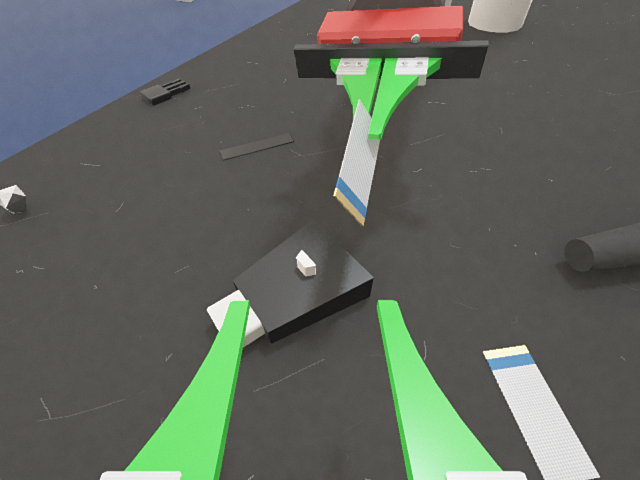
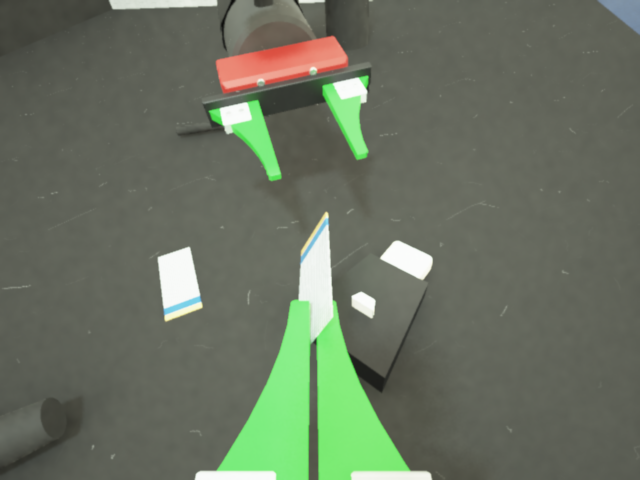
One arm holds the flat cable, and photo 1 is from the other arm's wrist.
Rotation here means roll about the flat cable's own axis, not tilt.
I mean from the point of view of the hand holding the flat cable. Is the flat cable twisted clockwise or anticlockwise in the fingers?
Clockwise

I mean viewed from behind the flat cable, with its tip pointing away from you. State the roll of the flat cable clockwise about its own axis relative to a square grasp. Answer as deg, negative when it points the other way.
27.6

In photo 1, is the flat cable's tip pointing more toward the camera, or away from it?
Toward
